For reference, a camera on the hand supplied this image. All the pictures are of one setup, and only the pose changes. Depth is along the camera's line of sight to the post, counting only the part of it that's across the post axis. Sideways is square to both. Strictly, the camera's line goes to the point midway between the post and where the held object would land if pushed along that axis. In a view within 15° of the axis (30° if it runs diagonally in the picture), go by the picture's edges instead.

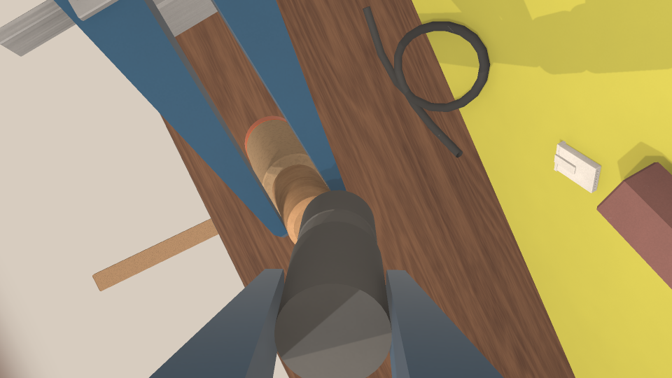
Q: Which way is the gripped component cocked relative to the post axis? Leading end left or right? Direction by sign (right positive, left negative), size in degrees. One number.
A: 13
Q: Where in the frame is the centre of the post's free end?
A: [318, 226]

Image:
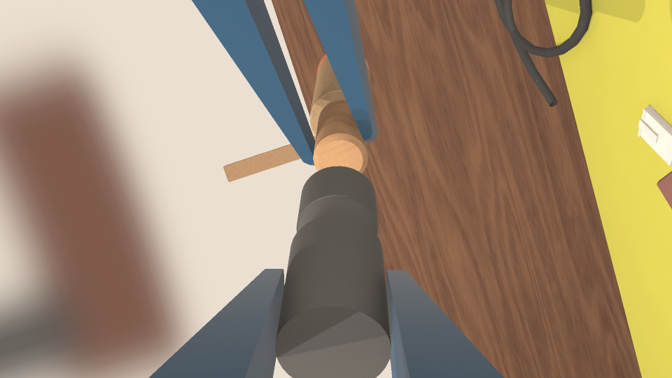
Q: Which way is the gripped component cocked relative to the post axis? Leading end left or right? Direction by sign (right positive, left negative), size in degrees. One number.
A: 0
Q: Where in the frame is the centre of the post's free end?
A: [340, 160]

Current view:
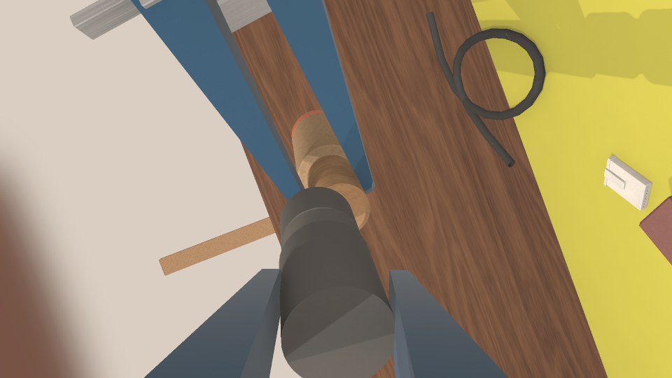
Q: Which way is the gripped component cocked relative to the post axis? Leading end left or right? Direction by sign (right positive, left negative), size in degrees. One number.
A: 0
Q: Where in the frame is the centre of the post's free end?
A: [342, 212]
